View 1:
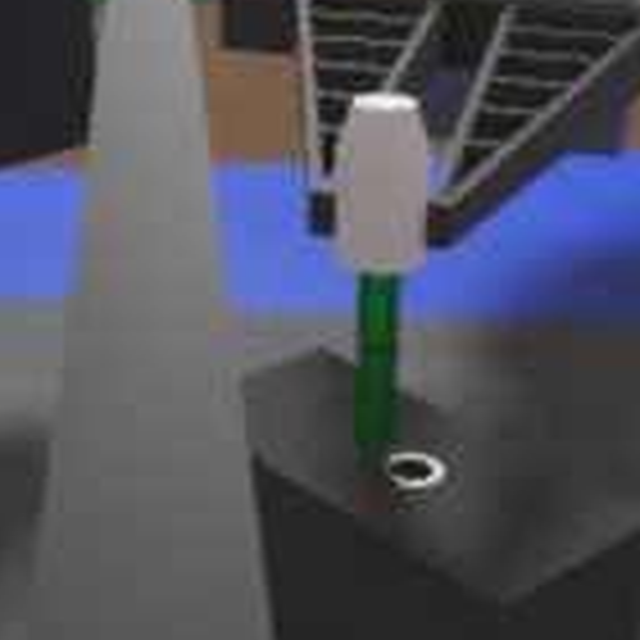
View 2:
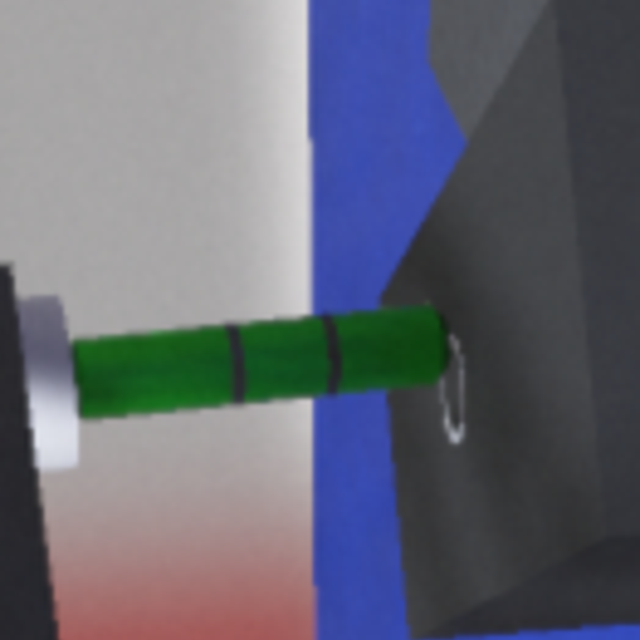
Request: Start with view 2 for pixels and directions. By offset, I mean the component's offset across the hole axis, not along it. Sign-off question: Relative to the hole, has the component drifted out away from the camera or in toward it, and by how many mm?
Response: In toward the camera, 5.2 mm
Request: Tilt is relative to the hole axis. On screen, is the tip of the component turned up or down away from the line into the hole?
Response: up
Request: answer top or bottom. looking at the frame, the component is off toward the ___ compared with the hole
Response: top
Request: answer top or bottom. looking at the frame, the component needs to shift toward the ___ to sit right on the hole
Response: bottom
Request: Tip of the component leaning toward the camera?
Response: No
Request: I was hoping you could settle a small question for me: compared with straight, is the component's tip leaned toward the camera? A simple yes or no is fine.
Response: No
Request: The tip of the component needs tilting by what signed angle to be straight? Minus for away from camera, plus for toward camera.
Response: +4.9°
